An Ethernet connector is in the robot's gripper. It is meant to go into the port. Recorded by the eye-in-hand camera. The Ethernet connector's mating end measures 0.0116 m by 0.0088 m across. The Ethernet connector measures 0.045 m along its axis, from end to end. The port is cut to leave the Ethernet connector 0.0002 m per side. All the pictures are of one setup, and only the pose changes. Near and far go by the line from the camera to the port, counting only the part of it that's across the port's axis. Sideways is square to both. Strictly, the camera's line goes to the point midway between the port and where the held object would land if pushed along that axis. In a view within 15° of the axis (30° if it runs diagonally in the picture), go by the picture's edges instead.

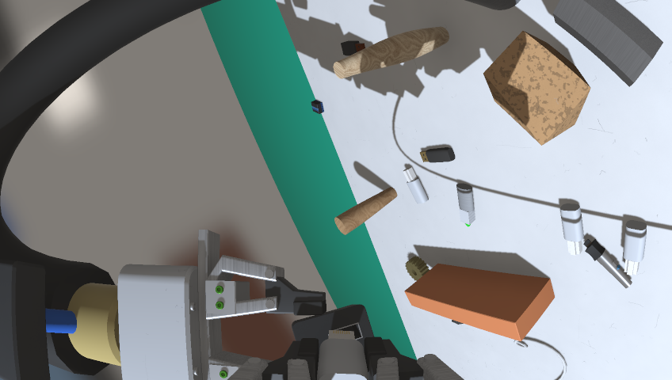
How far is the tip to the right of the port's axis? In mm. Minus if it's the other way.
-3.8
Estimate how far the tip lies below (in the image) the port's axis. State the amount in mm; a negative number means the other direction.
1.1
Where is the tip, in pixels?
(340, 336)
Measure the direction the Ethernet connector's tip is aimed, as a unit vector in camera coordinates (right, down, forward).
[-0.01, 0.02, 1.00]
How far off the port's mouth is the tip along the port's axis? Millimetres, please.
Unclear when looking along the axis: roughly 0 to 15 mm. A side view would settle it.

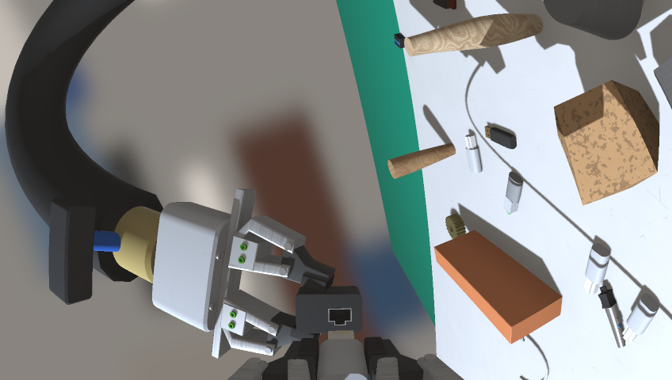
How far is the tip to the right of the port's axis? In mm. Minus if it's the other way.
0.0
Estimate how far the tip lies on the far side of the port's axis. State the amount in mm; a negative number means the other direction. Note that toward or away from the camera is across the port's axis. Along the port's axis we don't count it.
0.0
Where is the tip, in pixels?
(340, 336)
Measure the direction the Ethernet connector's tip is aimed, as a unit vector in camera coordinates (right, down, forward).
[-0.01, 0.02, 1.00]
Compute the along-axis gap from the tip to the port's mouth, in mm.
29.9 mm

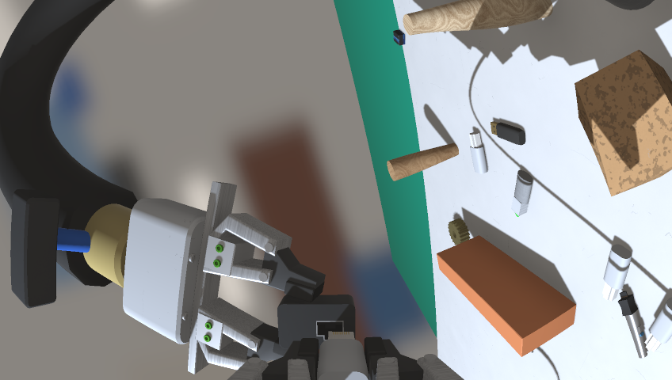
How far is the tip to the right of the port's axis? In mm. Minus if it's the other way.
5.1
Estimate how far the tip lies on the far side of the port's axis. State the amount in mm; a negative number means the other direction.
4.3
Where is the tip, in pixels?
(340, 337)
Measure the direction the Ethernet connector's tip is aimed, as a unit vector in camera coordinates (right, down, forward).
[-0.01, 0.05, 1.00]
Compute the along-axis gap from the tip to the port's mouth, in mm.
1.2 mm

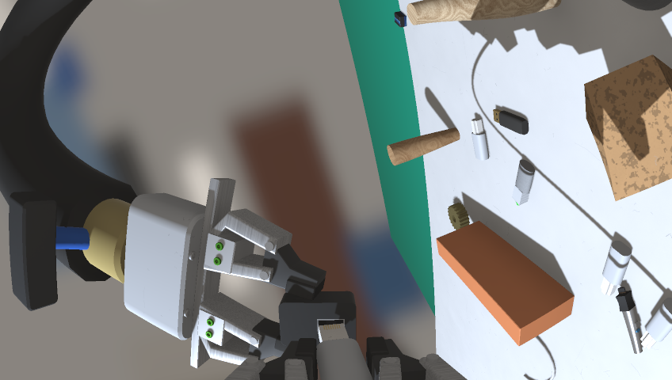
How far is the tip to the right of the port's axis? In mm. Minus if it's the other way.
0.0
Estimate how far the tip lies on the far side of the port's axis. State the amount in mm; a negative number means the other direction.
0.0
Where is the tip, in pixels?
(331, 330)
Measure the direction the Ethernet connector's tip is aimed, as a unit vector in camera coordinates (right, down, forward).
[-0.18, -0.19, 0.96]
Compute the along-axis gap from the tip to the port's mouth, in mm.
3.9 mm

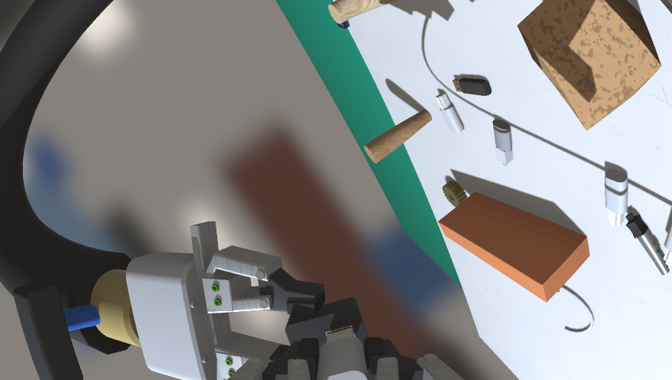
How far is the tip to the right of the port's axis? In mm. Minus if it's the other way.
0.1
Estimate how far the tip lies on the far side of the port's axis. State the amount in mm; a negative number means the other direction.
0.0
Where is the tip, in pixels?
(341, 336)
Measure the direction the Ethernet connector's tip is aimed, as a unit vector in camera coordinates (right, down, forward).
[-0.01, 0.02, 1.00]
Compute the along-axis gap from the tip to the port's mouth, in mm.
1.1 mm

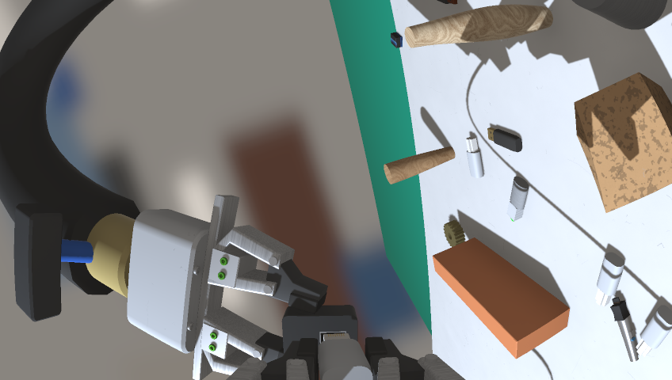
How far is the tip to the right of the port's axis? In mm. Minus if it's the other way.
1.3
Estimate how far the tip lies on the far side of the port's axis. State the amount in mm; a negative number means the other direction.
-1.7
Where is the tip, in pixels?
(335, 340)
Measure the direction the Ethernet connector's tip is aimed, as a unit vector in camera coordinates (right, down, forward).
[-0.10, 0.11, 0.99]
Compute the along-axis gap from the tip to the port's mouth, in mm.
5.4 mm

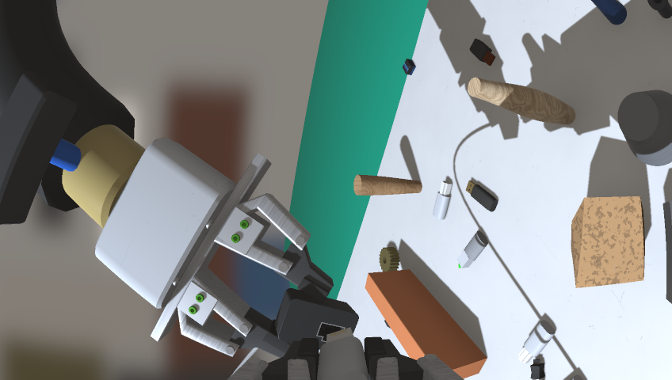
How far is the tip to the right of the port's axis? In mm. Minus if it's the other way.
2.8
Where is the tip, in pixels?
(340, 336)
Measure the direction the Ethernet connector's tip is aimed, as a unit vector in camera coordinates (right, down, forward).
[-0.01, 0.02, 1.00]
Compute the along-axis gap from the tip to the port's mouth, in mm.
9.3 mm
